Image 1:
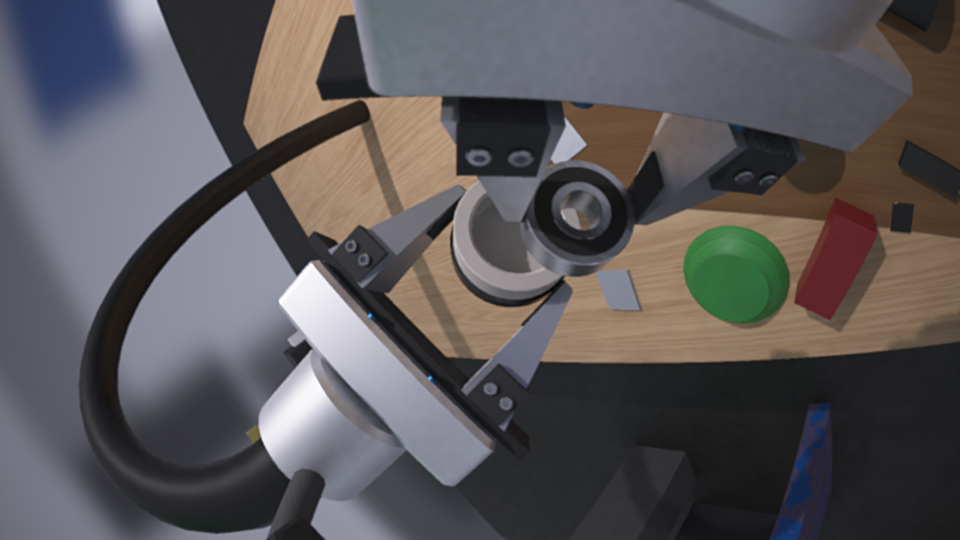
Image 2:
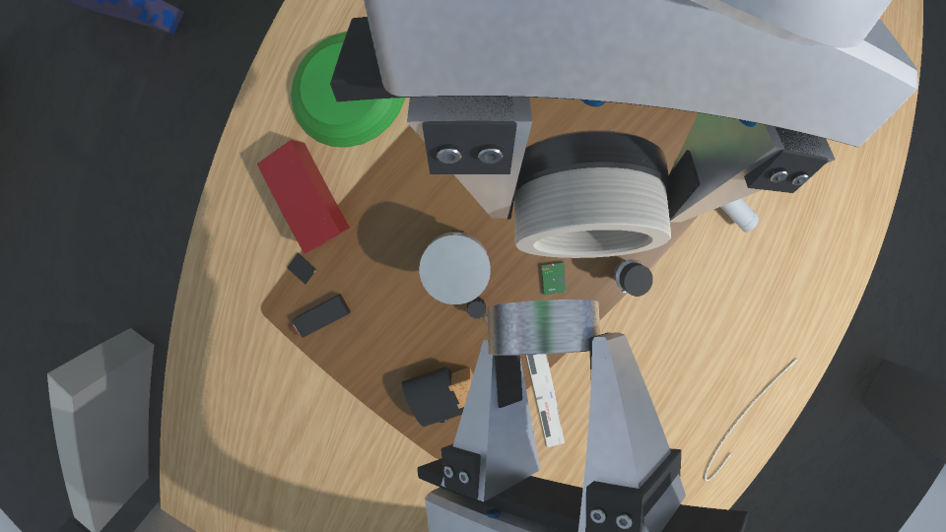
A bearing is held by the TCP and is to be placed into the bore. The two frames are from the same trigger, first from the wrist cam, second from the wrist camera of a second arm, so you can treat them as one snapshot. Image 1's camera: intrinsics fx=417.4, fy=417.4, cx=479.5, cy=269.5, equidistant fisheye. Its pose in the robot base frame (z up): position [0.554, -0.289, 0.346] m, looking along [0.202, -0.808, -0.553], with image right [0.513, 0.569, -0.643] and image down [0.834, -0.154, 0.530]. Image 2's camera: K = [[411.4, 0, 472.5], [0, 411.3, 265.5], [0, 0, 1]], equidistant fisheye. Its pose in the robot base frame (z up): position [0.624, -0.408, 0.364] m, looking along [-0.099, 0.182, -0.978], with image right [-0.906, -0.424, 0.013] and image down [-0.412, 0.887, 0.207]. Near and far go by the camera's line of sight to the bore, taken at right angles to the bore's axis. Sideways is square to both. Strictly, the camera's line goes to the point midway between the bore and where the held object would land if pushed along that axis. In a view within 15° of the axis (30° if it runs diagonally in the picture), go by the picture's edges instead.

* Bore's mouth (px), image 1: [518, 227]
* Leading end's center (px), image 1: [571, 226]
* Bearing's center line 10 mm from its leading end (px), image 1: [578, 215]
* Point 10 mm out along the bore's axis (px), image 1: [522, 217]
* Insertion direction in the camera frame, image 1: [-0.05, 0.27, 0.96]
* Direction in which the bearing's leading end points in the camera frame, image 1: [-0.01, 0.26, 0.97]
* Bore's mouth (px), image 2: [593, 244]
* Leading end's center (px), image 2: [542, 306]
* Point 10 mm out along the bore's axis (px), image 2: [594, 275]
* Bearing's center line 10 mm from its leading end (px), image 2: [544, 337]
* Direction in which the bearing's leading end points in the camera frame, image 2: [-0.02, -0.98, 0.19]
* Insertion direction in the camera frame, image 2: [0.00, -0.99, 0.16]
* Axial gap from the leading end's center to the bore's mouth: 18.9 mm
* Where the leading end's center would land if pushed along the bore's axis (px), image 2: [541, 247]
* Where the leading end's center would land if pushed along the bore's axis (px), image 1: [559, 244]

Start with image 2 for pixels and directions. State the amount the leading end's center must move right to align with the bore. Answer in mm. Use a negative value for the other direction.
16.8

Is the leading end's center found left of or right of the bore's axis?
Left

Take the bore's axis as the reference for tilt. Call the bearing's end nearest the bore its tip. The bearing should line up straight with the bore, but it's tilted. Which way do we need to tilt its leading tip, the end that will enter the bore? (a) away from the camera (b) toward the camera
b

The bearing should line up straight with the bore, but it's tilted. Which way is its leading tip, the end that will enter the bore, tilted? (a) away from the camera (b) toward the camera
a

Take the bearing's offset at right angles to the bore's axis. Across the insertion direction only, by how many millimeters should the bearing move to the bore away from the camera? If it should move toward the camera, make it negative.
-2.4 mm

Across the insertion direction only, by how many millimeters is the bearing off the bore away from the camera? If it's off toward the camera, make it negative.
+2.4 mm

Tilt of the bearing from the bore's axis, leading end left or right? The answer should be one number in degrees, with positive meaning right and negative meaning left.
-2

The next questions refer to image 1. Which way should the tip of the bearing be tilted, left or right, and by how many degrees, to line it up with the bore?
Left, 2 degrees

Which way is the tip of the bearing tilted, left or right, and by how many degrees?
Right, 2 degrees
